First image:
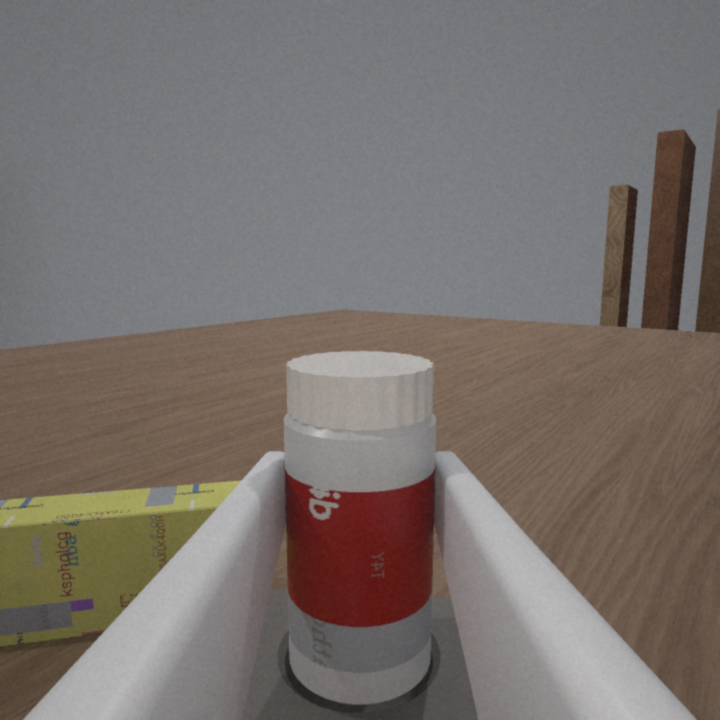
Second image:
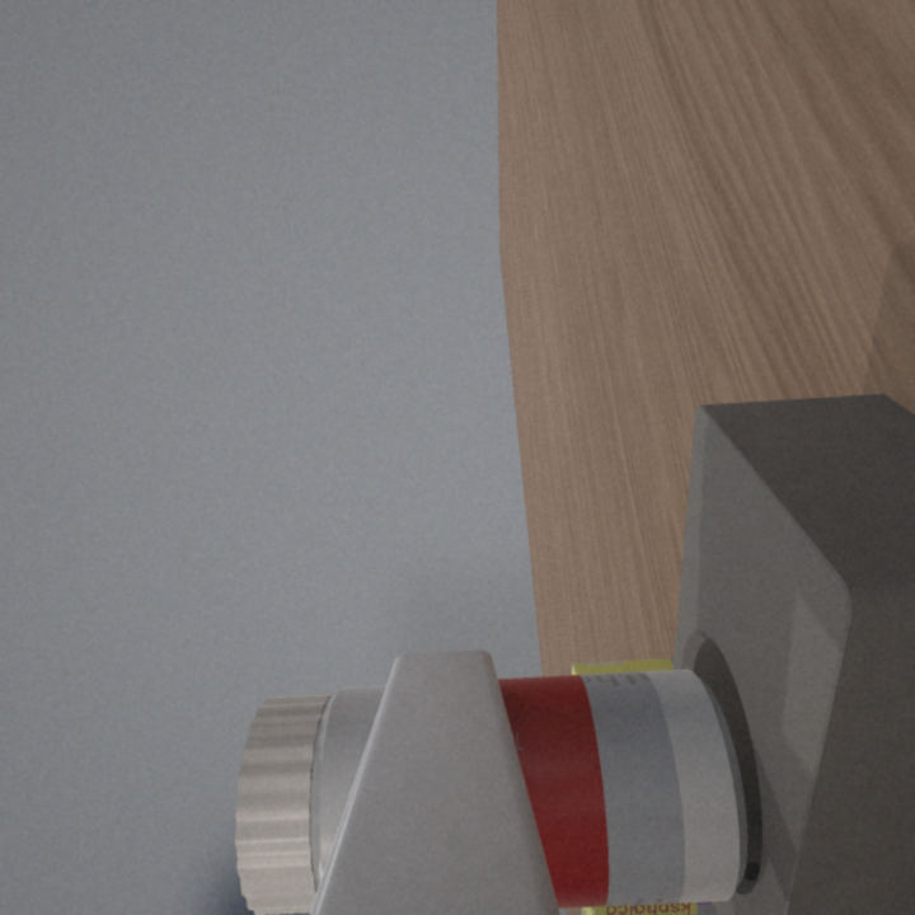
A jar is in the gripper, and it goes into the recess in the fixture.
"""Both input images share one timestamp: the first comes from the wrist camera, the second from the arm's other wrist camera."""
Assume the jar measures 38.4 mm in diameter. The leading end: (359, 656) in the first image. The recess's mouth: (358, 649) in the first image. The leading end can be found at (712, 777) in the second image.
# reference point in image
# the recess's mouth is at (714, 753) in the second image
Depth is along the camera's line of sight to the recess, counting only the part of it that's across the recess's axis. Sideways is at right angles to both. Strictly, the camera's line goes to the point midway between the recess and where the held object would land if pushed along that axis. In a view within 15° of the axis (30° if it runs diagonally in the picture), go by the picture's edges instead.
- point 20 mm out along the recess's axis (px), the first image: (358, 585)
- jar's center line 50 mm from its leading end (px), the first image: (359, 484)
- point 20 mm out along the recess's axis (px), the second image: (609, 759)
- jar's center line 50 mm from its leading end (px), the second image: (439, 790)
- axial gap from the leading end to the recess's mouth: 2.4 mm
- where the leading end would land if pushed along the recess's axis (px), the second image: (725, 777)
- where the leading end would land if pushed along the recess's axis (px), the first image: (359, 664)
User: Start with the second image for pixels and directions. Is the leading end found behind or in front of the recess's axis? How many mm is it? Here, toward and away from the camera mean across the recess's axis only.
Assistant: in front, 4.5 mm
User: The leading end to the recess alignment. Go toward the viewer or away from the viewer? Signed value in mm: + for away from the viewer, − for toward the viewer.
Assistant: 4.5
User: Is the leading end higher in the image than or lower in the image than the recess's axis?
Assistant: lower
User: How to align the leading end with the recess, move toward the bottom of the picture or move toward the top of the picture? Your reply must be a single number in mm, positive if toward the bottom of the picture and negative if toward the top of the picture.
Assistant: -4.0
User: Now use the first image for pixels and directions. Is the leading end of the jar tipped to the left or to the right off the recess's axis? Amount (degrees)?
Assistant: 0 deg
